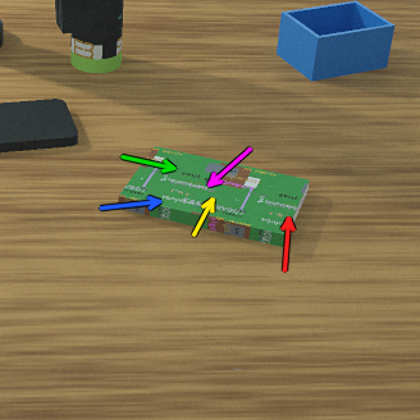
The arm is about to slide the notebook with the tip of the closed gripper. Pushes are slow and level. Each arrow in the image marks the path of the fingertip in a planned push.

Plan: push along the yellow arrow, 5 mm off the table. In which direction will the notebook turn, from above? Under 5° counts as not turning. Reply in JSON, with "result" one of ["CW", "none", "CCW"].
{"result": "none"}

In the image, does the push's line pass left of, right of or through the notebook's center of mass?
Through it

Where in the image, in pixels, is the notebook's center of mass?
[215, 193]

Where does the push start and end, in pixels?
From [194, 234] to [212, 199]
